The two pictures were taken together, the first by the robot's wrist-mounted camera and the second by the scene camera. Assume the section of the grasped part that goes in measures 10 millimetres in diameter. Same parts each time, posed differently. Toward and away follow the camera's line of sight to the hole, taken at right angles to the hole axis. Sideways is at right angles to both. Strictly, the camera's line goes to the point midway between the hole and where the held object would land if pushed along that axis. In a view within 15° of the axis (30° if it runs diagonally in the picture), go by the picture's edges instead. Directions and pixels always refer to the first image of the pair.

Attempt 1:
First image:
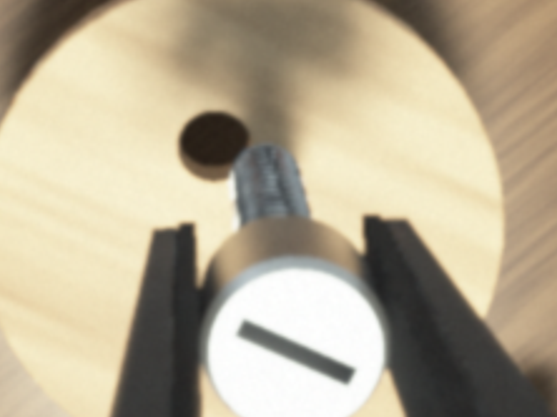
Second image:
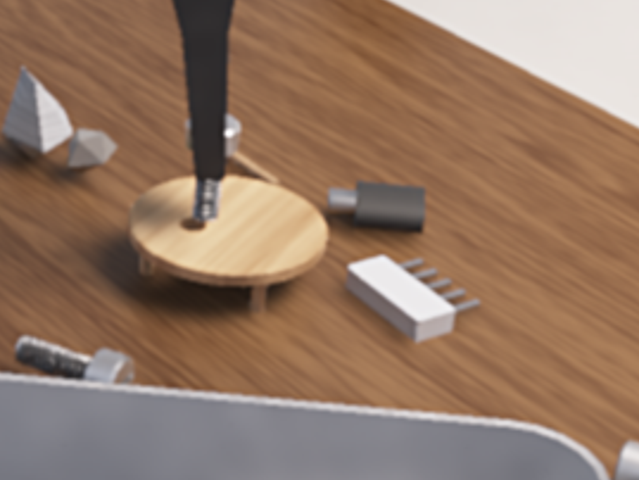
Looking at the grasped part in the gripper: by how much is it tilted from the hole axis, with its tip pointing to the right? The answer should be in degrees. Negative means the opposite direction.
0
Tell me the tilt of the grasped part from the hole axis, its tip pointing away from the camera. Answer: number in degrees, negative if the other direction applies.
0
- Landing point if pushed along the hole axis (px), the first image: (265, 175)

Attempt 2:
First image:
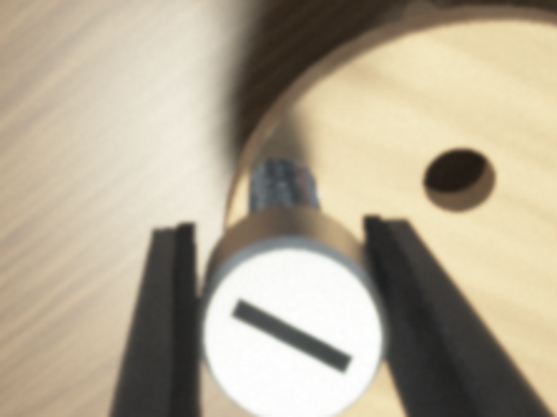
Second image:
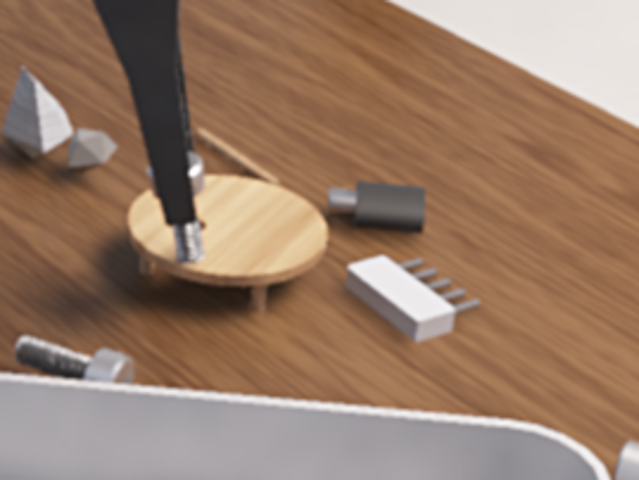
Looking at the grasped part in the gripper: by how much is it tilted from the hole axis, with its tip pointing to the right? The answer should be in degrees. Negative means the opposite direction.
0
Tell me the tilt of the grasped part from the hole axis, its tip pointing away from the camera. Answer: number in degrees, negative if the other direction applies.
+13
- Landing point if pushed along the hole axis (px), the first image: (282, 185)

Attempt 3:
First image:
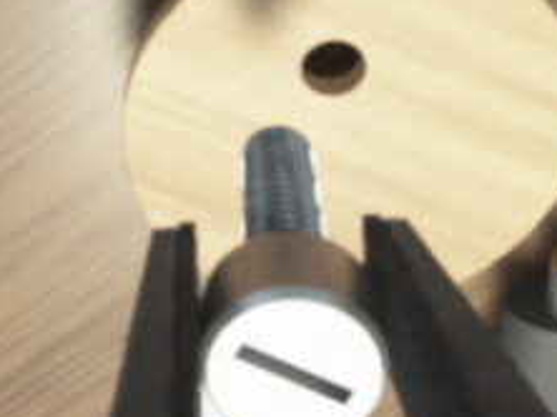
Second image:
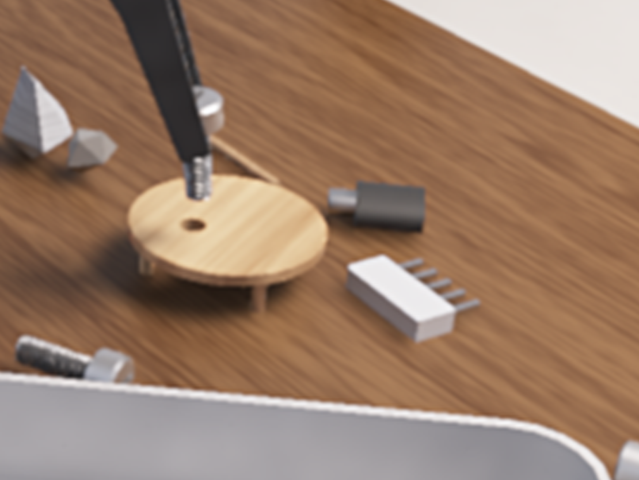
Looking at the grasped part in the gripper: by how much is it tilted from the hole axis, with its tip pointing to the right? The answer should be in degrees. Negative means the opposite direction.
+2
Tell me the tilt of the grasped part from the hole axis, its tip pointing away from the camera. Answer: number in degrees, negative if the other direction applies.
+7
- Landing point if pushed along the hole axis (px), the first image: (266, 75)

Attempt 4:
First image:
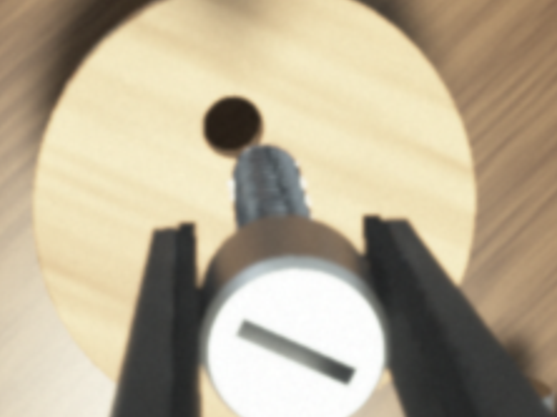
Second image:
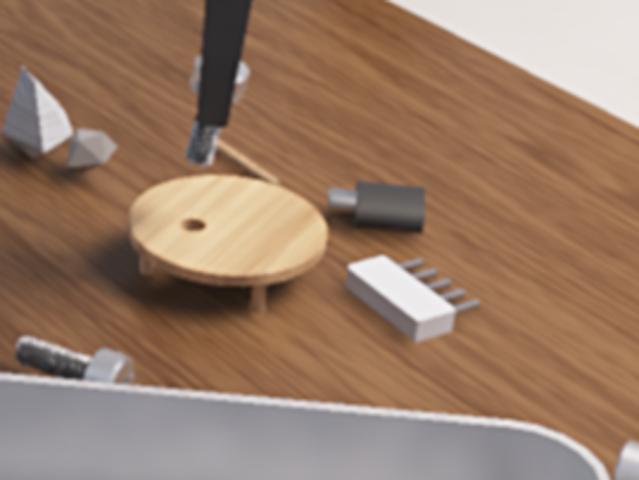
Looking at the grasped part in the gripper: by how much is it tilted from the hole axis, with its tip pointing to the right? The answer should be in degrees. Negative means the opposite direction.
+7
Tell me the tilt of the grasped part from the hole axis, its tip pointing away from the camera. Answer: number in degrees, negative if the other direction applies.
-6
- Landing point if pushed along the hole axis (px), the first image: (241, 126)
